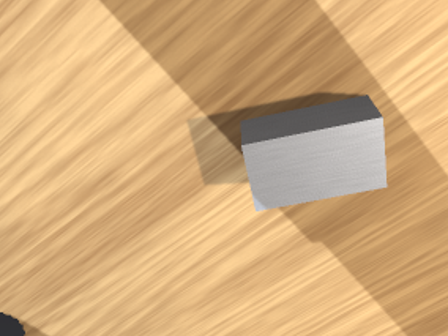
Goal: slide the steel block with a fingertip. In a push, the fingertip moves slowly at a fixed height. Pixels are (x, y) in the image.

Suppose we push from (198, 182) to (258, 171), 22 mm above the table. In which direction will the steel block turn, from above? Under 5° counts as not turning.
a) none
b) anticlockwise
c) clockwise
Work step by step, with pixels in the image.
In the image, it goes mostly right.
The center of mass is at (311, 153). Projected to the push's height, it's at (314, 160).
The push's line passes through the center of mass.
Pushing right, through the center of mass, slides it with almost no turn.
Answer: a
